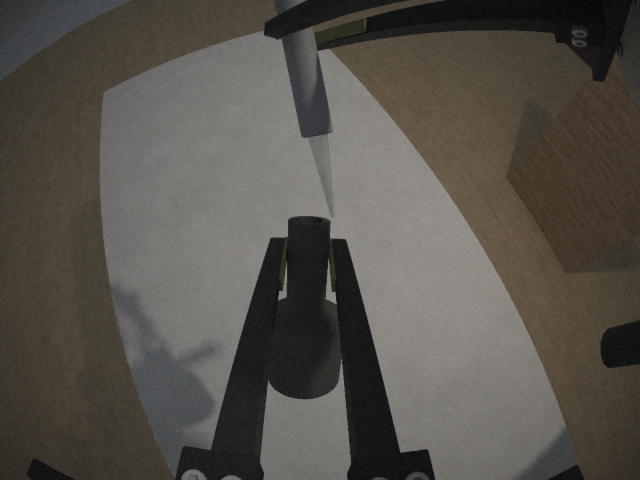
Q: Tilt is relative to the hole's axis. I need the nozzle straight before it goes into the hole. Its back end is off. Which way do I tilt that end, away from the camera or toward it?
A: Away from the camera.

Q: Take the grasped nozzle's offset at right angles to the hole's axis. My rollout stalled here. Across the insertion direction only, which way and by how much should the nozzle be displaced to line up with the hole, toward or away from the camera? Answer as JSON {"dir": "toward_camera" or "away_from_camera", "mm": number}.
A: {"dir": "toward_camera", "mm": 5.5}

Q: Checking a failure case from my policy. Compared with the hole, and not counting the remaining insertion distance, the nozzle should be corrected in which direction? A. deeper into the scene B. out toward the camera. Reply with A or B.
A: B

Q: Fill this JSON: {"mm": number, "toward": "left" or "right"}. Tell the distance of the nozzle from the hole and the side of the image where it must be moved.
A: {"mm": 10.6, "toward": "left"}

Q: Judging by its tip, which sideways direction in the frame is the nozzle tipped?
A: Right

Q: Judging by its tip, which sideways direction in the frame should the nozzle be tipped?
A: Left

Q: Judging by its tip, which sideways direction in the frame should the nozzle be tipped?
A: Left
